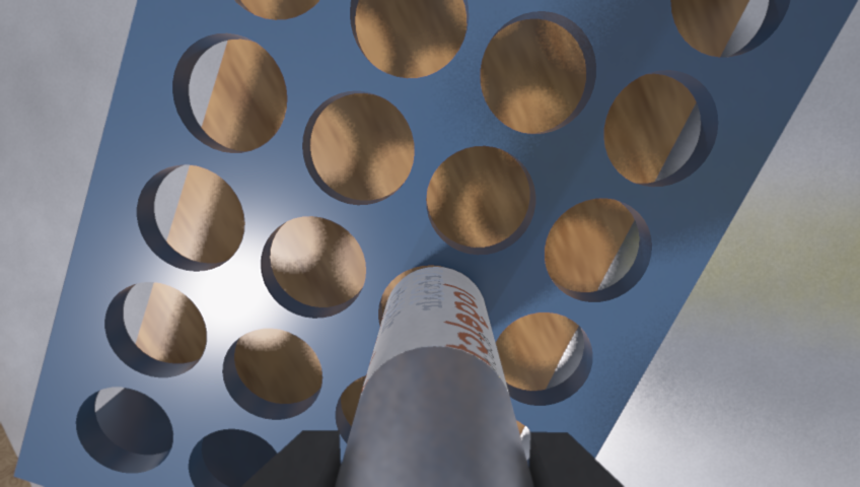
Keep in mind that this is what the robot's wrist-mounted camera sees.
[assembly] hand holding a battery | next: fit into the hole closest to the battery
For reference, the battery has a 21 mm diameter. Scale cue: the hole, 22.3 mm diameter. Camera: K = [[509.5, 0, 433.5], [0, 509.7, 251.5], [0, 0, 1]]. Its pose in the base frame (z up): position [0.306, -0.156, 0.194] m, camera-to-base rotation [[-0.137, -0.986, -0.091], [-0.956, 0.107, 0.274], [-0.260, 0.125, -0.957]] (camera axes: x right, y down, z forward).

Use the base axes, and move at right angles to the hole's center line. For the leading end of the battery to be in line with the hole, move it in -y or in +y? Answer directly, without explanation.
+y
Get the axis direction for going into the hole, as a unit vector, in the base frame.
[0.15, 0.23, -0.96]
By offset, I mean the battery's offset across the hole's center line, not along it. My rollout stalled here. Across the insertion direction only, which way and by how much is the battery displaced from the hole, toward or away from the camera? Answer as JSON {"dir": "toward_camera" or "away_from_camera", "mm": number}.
{"dir": "toward_camera", "mm": 1}
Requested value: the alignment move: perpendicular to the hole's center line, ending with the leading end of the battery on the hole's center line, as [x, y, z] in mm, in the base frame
[-1.0, 1.4, 0.2]
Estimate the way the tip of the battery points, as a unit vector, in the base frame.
[0.15, 0.23, -0.96]
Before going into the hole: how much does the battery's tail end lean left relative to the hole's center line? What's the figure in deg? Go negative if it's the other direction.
0
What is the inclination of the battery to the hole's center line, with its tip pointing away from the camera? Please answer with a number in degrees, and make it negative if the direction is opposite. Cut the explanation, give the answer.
0
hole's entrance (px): (429, 315)
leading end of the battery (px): (435, 314)
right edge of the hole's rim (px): (481, 316)
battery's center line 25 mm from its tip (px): (435, 370)
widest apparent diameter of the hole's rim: 104 px
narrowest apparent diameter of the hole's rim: 97 px
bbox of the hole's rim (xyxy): [378, 265, 481, 363]
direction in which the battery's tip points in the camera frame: [0.01, -0.24, 0.97]
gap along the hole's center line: 3 mm
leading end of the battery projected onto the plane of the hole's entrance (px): (435, 310)
